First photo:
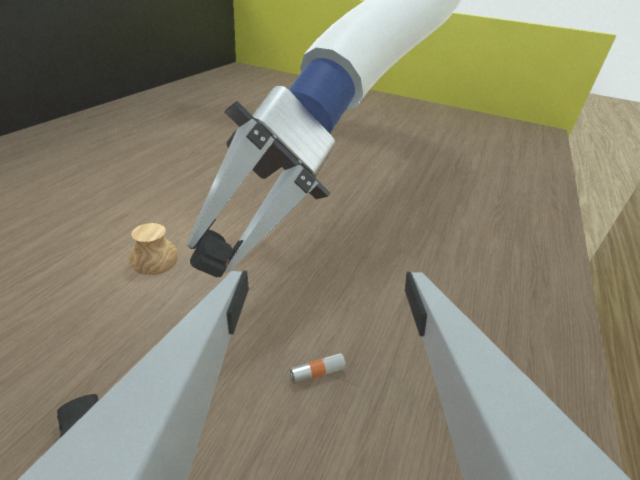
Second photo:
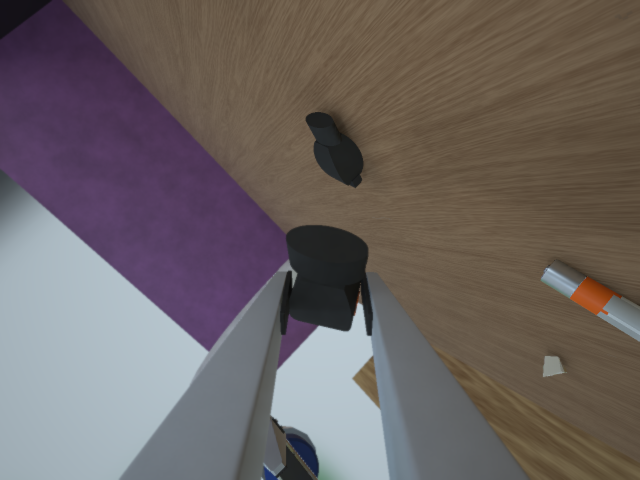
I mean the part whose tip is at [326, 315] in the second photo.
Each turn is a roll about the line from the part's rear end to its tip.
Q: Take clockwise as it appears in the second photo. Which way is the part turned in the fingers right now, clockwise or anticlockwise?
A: clockwise
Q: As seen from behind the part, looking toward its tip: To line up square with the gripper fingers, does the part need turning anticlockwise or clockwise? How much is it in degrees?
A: anticlockwise, 13.0°
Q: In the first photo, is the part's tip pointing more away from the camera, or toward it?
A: toward
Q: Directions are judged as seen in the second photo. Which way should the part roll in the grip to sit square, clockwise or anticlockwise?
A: anticlockwise
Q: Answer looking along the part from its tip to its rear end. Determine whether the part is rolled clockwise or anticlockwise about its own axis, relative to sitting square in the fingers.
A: anticlockwise
